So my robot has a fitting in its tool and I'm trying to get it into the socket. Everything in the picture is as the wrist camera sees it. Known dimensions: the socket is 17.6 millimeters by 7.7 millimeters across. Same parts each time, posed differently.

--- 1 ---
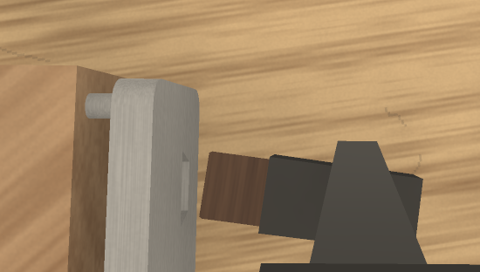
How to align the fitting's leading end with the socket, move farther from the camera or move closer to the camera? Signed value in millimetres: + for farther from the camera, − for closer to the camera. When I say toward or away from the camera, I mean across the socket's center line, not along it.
+4.3
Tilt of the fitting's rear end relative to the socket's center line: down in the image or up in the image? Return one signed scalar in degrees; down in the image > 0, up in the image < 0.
+7
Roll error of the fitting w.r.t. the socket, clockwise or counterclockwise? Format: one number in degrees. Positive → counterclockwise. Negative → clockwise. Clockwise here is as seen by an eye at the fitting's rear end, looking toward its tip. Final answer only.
0
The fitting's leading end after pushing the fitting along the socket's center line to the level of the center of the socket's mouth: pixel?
(181, 183)
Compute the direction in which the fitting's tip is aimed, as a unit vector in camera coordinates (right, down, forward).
[-0.99, -0.14, -0.02]

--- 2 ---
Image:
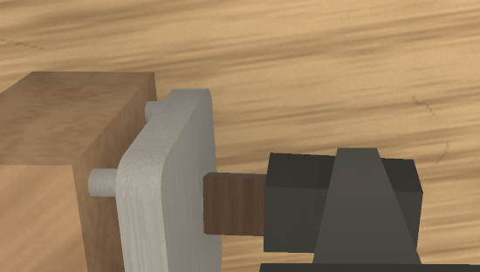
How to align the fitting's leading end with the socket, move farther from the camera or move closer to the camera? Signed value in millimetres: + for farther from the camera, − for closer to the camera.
+1.7
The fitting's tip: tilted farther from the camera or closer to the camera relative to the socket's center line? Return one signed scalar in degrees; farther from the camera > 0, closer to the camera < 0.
-4
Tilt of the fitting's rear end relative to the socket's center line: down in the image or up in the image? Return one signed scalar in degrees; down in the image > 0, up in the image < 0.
+2
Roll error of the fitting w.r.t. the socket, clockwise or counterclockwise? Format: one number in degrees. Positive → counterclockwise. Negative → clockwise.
+1
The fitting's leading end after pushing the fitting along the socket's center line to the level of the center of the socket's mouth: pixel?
(203, 198)
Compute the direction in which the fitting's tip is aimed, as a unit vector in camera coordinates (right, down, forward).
[-1.00, -0.04, -0.05]

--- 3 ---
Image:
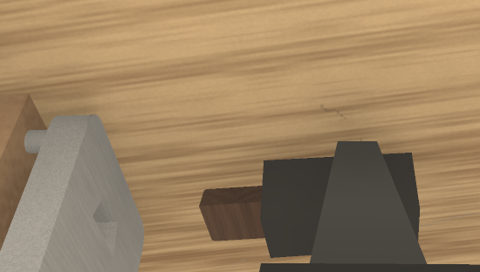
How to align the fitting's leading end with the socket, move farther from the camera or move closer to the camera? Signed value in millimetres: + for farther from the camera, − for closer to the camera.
-2.7
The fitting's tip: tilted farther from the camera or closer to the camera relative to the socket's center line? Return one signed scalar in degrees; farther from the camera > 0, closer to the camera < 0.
+3
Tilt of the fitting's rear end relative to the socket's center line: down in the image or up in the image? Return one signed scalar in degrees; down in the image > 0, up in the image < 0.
-2
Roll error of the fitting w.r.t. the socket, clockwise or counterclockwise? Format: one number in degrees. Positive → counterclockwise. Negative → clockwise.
0
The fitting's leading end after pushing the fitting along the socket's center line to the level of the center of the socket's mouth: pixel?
(112, 215)
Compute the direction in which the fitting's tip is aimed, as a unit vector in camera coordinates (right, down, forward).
[-1.00, 0.07, 0.01]

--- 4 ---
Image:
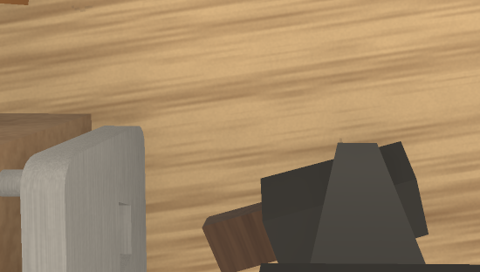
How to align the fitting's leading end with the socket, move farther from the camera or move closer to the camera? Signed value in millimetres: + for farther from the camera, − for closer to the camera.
-0.9
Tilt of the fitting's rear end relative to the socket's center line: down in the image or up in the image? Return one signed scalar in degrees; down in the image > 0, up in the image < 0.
-15
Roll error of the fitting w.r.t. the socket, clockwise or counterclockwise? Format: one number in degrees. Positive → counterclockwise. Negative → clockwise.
+23
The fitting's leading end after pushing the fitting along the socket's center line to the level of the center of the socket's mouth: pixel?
(126, 242)
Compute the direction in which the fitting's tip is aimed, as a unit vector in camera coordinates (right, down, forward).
[-0.96, 0.26, -0.02]

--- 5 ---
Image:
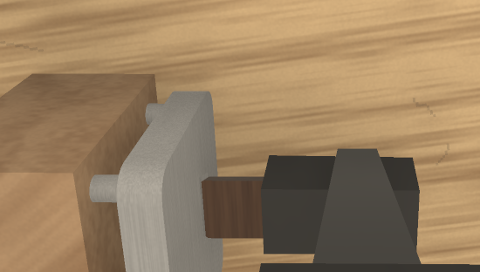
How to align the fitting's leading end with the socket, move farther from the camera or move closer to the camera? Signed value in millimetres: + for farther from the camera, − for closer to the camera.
0.0
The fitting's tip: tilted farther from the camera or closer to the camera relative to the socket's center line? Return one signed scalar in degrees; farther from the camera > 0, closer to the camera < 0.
0
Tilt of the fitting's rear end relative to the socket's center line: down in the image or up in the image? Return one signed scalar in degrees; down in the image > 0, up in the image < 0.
0
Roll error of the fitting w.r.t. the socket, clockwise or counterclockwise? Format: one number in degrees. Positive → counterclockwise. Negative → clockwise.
0
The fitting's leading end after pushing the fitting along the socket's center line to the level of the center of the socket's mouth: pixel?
(205, 202)
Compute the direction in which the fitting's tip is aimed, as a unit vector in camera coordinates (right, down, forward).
[-1.00, 0.00, 0.00]

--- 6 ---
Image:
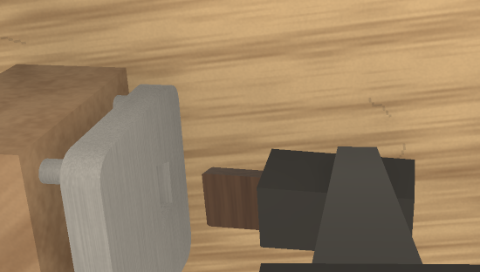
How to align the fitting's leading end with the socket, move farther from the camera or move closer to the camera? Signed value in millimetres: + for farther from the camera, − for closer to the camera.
+4.8
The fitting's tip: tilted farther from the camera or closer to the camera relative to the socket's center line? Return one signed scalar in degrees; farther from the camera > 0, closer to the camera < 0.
0
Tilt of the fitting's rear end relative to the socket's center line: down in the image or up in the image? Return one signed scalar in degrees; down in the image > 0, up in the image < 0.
+1
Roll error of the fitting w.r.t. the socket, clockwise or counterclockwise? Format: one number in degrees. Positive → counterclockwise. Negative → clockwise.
+6
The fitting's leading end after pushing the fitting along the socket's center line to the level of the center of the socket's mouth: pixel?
(158, 190)
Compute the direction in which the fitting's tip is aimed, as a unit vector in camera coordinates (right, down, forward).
[-0.99, -0.05, 0.10]

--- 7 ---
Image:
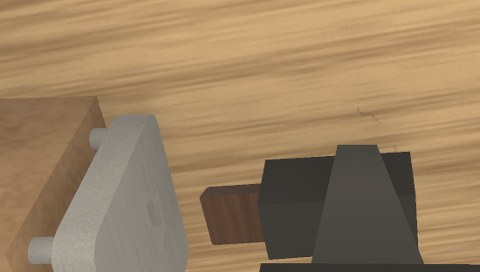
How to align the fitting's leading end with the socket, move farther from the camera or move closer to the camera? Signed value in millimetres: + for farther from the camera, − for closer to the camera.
+4.3
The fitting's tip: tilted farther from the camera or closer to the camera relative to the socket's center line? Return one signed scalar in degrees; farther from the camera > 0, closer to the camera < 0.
+2
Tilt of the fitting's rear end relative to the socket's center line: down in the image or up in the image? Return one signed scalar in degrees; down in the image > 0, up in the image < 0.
-2
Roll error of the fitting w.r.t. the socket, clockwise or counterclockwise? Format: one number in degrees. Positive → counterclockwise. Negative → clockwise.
-3
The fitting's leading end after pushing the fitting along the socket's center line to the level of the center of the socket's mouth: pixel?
(152, 213)
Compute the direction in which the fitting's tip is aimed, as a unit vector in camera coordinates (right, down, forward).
[-1.00, 0.08, 0.06]

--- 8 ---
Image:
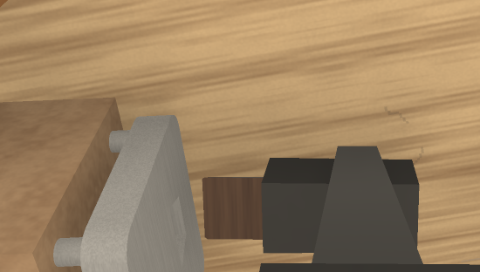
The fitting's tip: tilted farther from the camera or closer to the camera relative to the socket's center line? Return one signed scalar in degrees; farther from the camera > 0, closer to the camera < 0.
0
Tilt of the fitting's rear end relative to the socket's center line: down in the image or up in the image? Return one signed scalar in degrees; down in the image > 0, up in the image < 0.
+3
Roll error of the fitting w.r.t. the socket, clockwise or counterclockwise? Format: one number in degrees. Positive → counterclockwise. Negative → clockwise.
-17
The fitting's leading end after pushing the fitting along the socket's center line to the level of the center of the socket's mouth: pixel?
(179, 204)
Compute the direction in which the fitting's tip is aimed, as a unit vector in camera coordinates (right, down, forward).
[-1.00, 0.00, 0.00]
